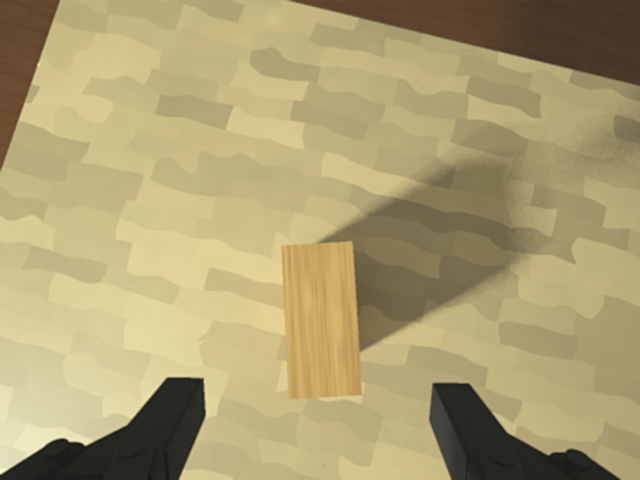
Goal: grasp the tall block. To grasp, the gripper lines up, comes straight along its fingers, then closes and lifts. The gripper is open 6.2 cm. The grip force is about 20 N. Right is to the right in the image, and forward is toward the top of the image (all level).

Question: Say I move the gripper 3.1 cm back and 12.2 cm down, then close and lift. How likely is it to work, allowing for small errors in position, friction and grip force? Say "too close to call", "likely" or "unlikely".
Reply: unlikely

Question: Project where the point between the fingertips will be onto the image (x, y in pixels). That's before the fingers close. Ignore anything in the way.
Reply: (319, 393)

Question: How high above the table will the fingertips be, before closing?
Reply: 2.3 cm
